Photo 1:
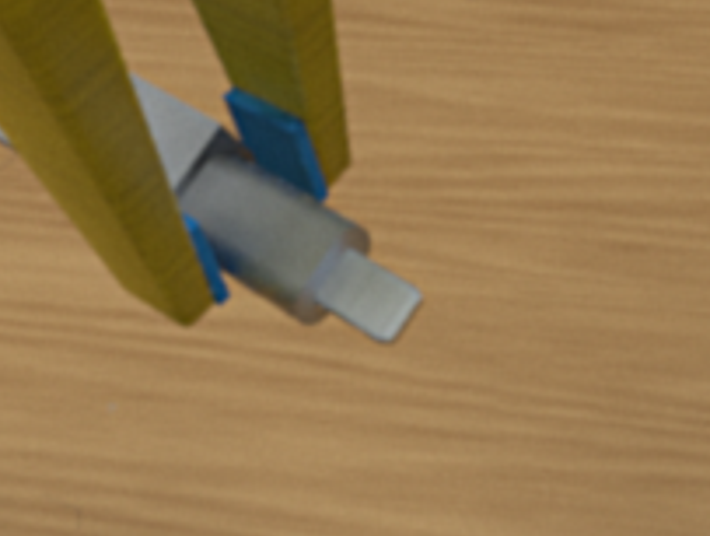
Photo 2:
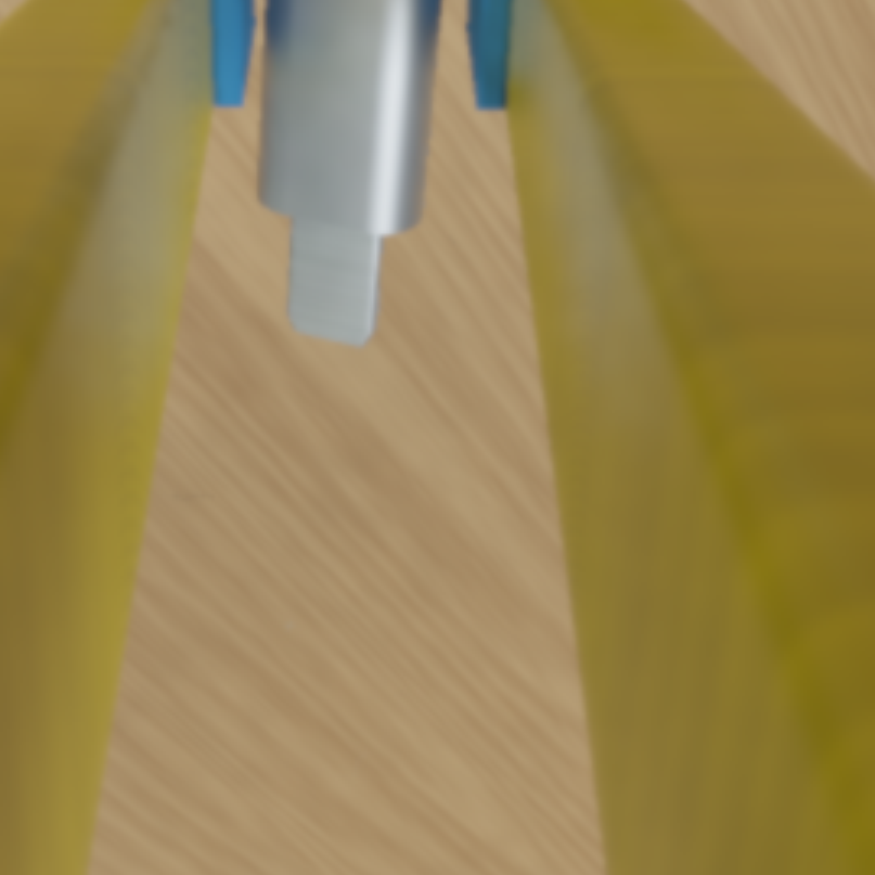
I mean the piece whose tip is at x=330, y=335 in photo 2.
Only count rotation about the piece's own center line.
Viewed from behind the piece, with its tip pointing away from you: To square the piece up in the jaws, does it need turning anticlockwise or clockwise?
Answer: anticlockwise

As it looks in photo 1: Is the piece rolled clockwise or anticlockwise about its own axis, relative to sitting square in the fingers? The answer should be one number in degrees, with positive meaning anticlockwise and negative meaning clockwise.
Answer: +18
